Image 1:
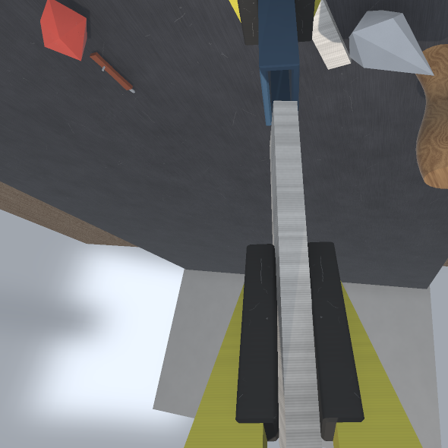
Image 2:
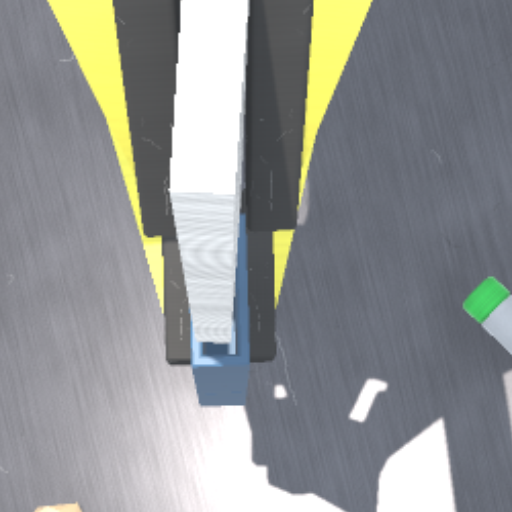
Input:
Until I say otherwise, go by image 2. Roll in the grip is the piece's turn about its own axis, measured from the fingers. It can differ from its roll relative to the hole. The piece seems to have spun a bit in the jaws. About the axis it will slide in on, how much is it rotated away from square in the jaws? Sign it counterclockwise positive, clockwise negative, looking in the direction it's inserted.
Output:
-6°
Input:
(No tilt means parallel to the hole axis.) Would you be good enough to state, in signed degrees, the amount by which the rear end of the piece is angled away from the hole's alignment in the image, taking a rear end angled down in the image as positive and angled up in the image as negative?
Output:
+2°
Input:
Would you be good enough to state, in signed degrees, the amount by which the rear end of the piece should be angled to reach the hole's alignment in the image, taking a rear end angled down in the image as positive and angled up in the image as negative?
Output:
-2°
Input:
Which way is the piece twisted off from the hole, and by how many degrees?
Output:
Clockwise, 6°
